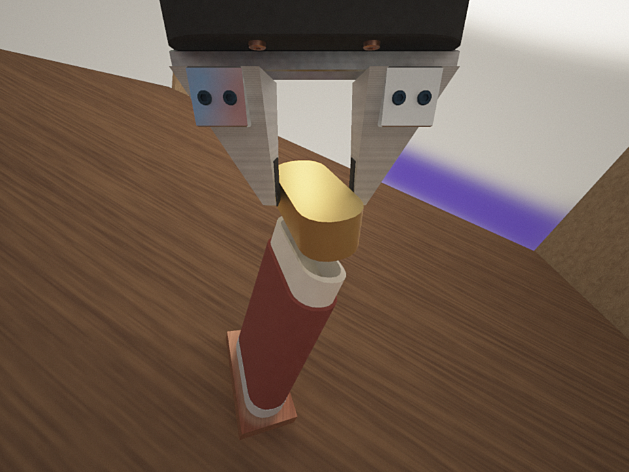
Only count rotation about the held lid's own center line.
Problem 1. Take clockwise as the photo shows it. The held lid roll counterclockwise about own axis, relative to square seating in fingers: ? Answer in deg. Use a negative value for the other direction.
21
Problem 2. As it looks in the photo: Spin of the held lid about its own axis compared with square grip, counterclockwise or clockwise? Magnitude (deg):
Counterclockwise, 21°
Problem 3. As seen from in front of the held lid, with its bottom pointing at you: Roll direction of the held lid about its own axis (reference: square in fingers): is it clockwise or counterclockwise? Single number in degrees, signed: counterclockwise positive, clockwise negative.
-21
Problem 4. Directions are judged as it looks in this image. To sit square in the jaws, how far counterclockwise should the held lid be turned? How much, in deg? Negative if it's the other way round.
-21
